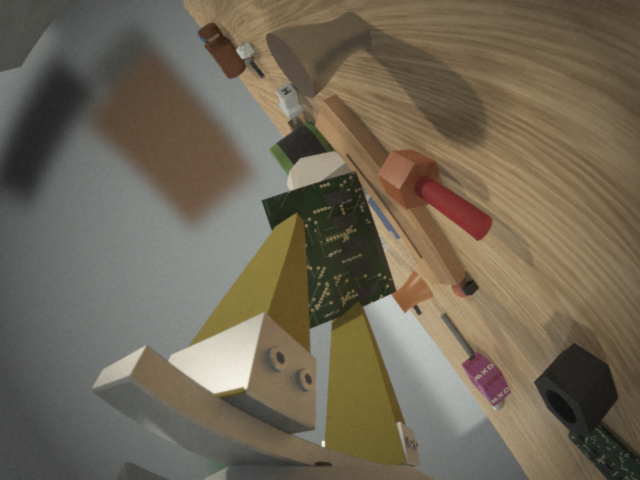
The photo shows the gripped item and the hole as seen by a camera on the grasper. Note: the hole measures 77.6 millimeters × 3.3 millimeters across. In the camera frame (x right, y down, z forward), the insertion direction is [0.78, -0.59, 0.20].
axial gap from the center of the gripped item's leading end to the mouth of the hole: 13 mm
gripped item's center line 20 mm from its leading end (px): (346, 243)
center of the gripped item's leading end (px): (377, 232)
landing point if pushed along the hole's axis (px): (392, 219)
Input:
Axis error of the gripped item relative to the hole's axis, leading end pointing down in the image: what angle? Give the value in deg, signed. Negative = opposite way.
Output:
17.2
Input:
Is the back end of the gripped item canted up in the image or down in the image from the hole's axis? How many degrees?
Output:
17.2° up
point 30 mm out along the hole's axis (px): (348, 236)
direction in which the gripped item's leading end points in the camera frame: [0.93, -0.33, 0.18]
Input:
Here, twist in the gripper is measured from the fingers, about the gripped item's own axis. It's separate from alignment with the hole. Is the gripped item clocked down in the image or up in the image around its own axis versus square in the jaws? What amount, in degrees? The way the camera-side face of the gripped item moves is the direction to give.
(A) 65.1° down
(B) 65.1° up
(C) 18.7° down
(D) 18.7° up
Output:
D
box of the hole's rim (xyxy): [345, 153, 423, 258]
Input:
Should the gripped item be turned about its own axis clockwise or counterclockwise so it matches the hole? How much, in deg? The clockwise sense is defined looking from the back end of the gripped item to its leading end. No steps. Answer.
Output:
3.5° counterclockwise
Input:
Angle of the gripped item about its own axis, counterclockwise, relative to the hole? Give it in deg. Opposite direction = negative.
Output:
-3.5
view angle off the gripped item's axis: 66.7°
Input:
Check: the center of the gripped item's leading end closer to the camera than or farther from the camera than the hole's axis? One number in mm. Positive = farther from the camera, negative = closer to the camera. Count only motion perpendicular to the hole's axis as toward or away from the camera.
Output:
5
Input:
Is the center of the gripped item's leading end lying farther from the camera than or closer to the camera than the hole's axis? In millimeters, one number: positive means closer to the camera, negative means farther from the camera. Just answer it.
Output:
-5
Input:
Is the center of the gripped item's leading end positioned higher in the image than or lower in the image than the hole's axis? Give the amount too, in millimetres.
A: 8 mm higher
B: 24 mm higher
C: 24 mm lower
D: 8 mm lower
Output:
D
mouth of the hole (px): (386, 206)
